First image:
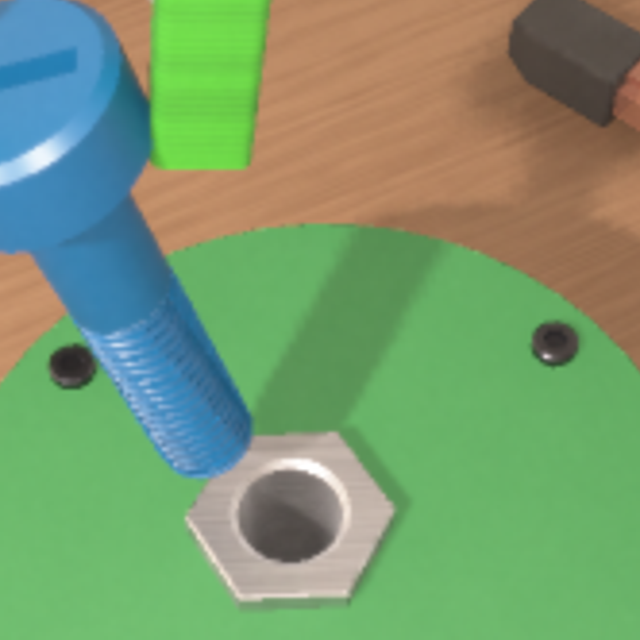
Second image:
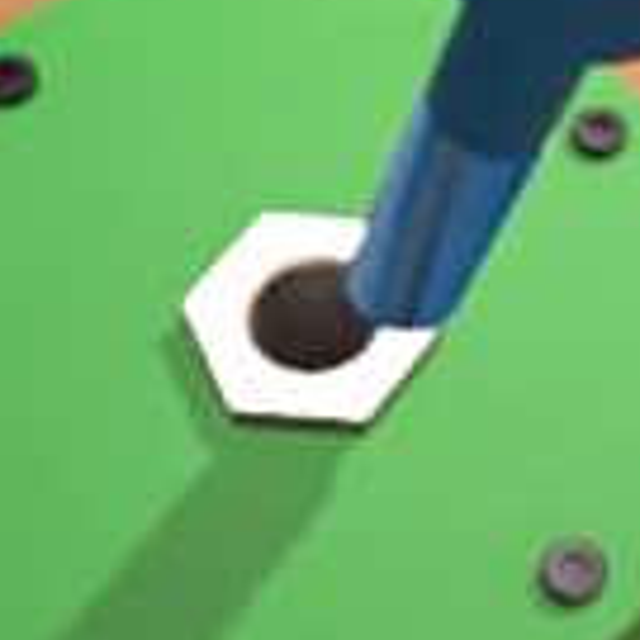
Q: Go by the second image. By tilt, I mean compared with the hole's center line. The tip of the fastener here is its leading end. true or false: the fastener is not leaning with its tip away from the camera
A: false
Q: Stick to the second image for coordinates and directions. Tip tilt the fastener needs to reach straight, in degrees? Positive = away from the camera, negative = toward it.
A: -2°
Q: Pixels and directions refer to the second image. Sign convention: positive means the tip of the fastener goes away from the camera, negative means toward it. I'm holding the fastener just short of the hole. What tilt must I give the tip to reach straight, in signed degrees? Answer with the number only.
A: -2
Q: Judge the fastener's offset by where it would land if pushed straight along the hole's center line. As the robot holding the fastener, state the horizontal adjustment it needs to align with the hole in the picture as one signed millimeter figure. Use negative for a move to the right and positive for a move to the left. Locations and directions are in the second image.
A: +9.1 mm
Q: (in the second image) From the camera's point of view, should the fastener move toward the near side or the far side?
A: Toward the far side.
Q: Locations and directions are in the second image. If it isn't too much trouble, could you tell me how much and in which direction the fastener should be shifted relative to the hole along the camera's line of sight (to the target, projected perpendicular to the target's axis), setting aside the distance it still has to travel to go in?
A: 4.9 mm away from the camera
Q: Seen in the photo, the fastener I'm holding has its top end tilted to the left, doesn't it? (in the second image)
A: No
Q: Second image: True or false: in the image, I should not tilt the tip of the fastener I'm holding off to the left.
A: True
